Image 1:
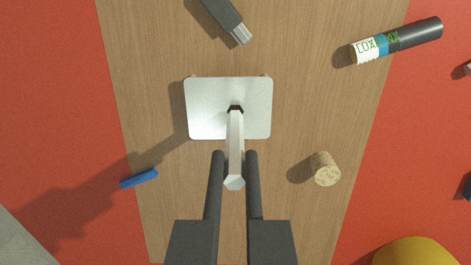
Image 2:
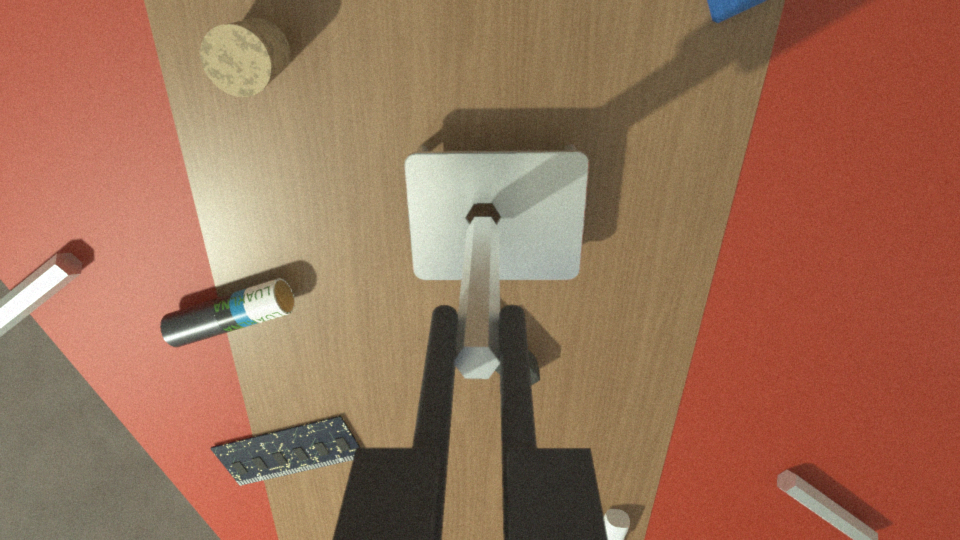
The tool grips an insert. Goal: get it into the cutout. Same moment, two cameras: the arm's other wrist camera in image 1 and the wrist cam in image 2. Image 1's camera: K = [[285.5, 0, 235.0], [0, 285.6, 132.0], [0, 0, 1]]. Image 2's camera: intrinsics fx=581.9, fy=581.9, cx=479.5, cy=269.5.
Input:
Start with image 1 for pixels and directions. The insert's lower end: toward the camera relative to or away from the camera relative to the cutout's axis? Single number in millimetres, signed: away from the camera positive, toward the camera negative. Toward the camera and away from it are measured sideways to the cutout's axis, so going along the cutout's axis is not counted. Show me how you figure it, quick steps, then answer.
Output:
Image 1: tip at (235, 116), cutout at (235, 111)
Image 2: tip at (483, 230), cutout at (483, 217)
Let g be the gap along the axis, d the offset away from image 1's camera, and s the offset to the right in image 1
s ≈ 0.0 mm
In image 1 it looks 3.9 mm out along the axis: 0.45 g + 0.9 d = 3.9
In image 2 it looks 5.0 mm out along the axis: 0.43 g - 0.9 d = 5.0
Solving: g = 10.1 mm, d = -0.7 mm
Answer: -0.7

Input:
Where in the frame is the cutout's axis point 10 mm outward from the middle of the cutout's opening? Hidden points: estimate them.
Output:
(235, 116)

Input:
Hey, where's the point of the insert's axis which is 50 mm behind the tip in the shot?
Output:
(234, 148)

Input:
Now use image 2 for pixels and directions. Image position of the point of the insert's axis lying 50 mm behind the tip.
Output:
(479, 295)

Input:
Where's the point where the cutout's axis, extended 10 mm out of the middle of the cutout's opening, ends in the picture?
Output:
(483, 228)

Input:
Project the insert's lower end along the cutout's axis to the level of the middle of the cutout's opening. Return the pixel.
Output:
(483, 219)

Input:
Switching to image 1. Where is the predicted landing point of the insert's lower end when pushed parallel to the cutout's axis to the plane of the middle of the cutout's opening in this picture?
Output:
(235, 111)
